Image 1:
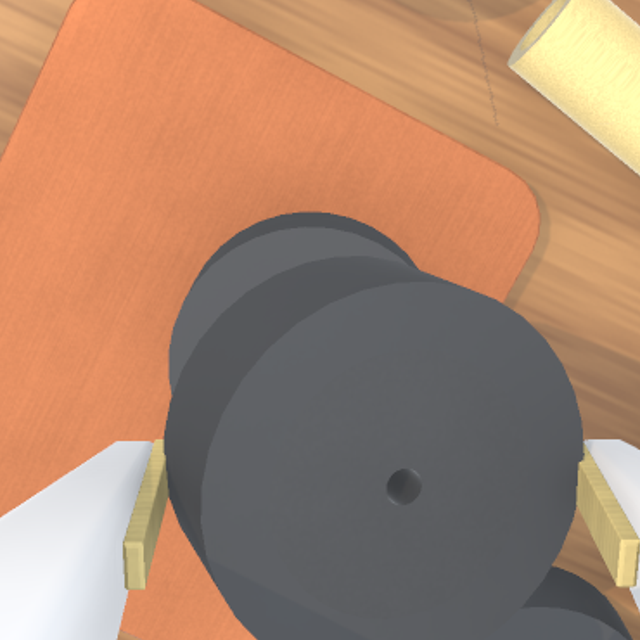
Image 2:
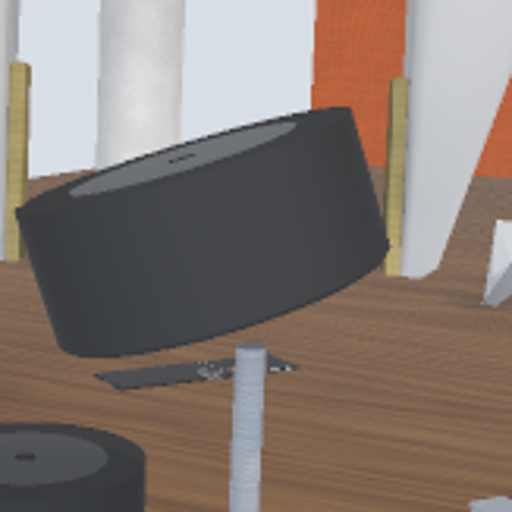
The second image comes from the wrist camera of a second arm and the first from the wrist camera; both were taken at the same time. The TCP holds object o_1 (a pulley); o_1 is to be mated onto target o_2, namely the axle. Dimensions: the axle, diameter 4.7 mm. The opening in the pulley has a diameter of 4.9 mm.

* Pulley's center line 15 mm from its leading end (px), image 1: [383, 469]
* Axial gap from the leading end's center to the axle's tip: 8.3 mm
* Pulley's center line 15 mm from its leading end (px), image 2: [195, 201]
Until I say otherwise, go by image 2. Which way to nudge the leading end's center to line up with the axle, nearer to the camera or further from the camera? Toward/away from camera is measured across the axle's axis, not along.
Further
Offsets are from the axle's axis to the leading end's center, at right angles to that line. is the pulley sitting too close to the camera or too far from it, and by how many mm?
too close to the camera, 2.7 mm
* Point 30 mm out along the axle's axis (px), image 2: [259, 152]
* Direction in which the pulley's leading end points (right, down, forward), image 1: [-0.34, -0.21, 0.92]
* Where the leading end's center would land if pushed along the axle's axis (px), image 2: [222, 349]
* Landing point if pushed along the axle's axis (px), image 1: [340, 417]
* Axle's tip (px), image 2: [250, 346]
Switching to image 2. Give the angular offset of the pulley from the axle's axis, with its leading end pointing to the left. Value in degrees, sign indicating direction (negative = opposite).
-19
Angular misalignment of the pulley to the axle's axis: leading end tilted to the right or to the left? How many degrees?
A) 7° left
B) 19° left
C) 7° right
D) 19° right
D
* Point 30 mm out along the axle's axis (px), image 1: [313, 512]
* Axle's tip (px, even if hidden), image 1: [311, 434]
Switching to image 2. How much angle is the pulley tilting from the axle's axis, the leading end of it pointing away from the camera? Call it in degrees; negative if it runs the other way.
+1
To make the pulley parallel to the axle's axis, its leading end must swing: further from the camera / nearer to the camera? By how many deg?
1° nearer
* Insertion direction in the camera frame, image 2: [-0.04, 0.99, 0.15]
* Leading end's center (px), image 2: [224, 295]
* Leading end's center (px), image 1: [342, 435]
